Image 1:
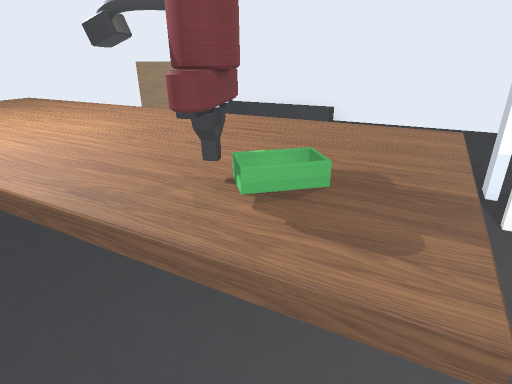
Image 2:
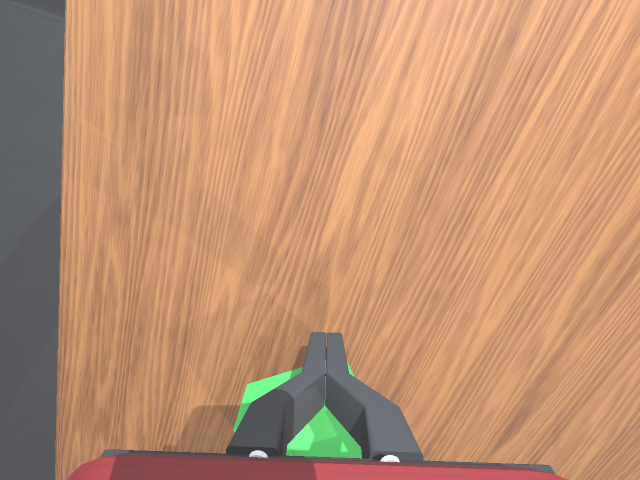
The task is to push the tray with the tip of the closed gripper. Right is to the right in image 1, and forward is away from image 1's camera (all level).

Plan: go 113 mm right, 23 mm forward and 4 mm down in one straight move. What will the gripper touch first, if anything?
The tray
